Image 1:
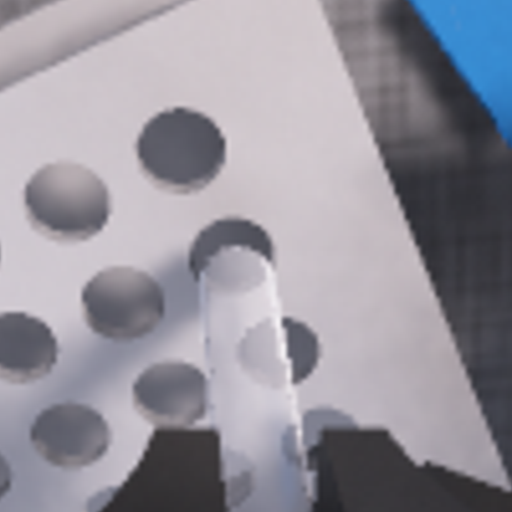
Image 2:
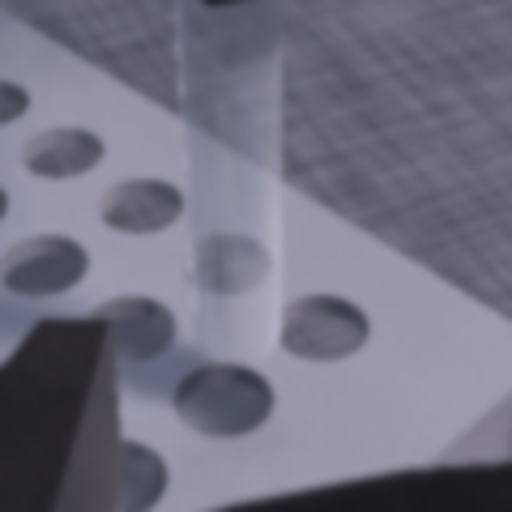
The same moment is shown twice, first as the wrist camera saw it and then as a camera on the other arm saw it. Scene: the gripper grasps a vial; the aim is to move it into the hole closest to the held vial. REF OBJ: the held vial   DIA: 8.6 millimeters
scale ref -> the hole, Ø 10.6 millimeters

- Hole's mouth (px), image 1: (232, 257)
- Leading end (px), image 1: (236, 277)
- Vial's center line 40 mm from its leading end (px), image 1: (260, 478)
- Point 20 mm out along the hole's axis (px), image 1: (241, 337)
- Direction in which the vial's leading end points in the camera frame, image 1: [0.00, -0.54, 0.84]
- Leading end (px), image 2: (237, 338)
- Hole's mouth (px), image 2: (224, 399)
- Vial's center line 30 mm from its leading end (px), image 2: (230, 94)
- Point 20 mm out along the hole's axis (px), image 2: (218, 258)
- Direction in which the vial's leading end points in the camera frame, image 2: [-0.01, 0.72, 0.69]
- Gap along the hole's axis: 8.6 mm
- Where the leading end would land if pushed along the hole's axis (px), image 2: (238, 395)
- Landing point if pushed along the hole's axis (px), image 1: (232, 245)
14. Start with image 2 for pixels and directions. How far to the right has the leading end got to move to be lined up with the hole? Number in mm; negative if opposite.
-1.6
